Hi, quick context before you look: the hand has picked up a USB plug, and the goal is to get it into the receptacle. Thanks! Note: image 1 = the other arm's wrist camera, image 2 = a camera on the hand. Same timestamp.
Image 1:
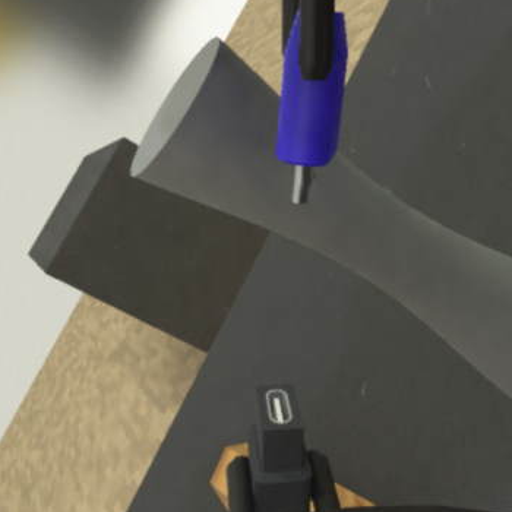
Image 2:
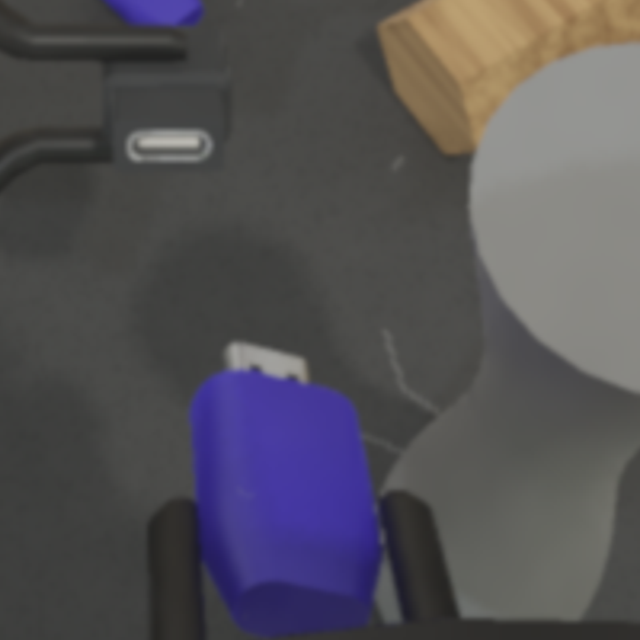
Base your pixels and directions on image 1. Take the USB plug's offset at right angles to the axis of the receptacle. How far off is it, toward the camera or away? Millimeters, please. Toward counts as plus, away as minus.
-9 mm
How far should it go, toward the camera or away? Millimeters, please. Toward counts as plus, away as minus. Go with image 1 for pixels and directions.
+9 mm
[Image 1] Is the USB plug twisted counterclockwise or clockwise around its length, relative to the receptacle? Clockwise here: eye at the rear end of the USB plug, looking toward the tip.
Clockwise
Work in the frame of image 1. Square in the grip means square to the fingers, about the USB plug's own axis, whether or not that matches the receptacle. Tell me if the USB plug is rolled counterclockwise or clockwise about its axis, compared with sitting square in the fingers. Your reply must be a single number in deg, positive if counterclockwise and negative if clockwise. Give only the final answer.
-20
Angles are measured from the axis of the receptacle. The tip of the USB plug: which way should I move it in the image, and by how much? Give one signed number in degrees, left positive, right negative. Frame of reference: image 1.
-4°
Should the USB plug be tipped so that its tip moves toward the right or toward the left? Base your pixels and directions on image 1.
Its tip should move toward the right.
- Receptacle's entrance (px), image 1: [278, 405]
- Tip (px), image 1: [302, 197]
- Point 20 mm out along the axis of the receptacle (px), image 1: [279, 298]
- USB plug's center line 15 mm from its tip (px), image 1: [312, 105]
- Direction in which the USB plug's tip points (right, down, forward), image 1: [-0.08, 0.94, 0.32]
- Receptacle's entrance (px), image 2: [169, 145]
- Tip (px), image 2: [266, 359]
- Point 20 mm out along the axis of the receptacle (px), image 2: [174, 239]
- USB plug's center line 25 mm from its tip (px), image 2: [295, 571]
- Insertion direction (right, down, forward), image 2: [-0.08, -0.38, 0.92]
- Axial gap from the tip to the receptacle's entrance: 34 mm
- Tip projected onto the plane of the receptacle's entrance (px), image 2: [241, 181]
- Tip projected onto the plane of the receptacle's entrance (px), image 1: [299, 376]
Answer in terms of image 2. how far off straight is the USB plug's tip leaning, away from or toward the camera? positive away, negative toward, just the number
-5°
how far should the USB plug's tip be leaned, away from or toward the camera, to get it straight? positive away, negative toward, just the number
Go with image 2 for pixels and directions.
+5°
